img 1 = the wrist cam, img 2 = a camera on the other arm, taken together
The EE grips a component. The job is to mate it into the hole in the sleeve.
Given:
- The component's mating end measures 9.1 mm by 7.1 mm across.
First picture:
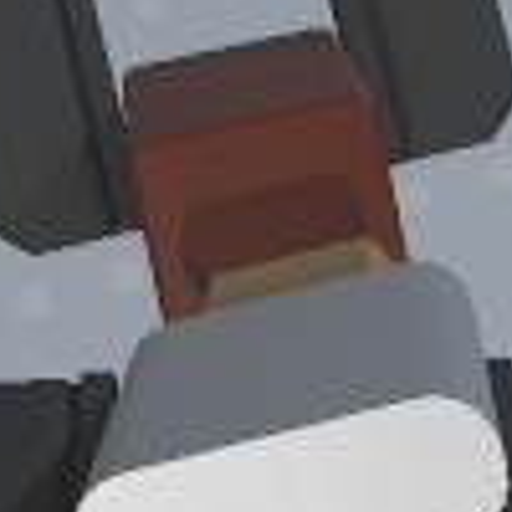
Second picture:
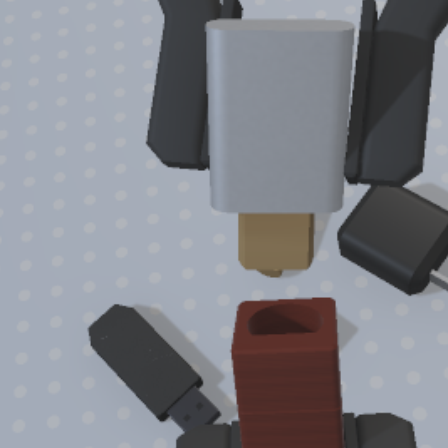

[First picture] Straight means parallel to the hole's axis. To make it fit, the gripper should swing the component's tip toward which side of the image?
Left
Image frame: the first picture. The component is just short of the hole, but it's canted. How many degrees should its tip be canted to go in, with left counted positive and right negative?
+5°
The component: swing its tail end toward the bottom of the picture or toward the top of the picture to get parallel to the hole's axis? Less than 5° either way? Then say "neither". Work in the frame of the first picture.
neither
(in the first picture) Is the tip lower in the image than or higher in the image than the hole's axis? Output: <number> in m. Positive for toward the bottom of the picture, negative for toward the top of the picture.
+0.0015
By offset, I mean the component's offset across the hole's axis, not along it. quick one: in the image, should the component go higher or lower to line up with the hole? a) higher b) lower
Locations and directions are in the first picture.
a
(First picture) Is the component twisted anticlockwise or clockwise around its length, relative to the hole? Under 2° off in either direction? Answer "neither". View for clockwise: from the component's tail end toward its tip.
anticlockwise
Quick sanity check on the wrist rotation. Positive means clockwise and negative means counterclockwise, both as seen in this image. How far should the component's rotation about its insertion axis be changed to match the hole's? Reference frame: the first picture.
4°
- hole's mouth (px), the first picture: (275, 240)
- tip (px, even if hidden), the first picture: (305, 306)
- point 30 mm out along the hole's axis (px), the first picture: (324, 404)
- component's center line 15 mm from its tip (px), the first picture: (297, 400)
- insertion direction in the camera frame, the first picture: [0.00, -0.06, 1.00]
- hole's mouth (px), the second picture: (284, 322)
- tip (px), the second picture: (275, 260)
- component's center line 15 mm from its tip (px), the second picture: (277, 143)
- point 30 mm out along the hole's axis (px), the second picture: (264, 85)
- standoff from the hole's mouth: 0.0077 m
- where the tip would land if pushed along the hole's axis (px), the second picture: (280, 316)
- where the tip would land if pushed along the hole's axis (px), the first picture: (293, 270)
